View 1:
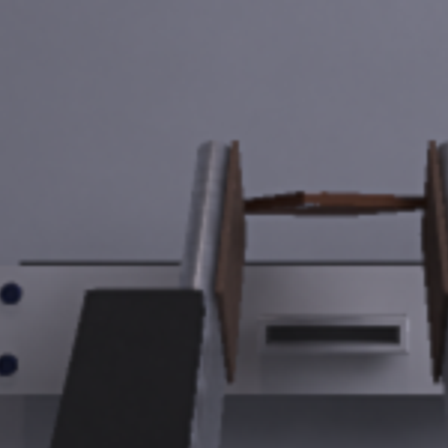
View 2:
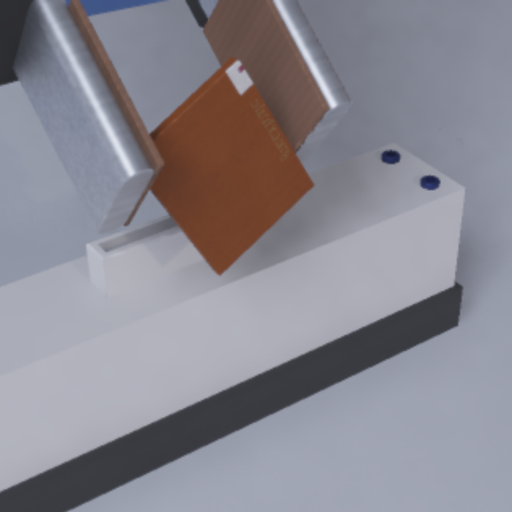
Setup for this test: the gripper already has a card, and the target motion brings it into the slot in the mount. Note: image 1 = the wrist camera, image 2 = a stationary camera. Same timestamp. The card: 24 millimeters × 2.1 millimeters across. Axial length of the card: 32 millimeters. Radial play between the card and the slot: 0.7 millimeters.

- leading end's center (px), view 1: (283, 209)
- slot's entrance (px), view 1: (333, 335)
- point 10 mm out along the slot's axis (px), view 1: (333, 338)
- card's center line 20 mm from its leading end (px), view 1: (335, 204)
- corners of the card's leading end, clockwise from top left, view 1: (223, 201), (340, 206), (340, 217), (222, 213)
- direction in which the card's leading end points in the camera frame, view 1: [-0.48, 0.15, 0.87]
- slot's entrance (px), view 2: (159, 227)
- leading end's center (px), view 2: (264, 228)
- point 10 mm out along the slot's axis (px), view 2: (155, 182)
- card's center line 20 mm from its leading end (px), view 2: (215, 157)
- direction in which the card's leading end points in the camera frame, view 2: [0.39, 0.49, 0.78]
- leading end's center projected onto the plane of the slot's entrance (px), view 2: (265, 267)
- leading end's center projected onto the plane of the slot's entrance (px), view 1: (285, 212)

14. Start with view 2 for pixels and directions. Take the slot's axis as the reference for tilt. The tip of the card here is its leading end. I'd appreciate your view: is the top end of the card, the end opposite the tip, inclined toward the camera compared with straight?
Yes

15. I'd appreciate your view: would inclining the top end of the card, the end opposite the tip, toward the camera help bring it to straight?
No

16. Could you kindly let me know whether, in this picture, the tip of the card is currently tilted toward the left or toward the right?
The tip is tilted toward the right.

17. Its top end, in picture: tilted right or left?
left

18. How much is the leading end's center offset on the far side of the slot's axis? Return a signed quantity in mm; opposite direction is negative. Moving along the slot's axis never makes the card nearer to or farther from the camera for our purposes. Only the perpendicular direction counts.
-14.9

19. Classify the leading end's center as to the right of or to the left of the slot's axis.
right

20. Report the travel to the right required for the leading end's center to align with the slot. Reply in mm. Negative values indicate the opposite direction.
-19.7
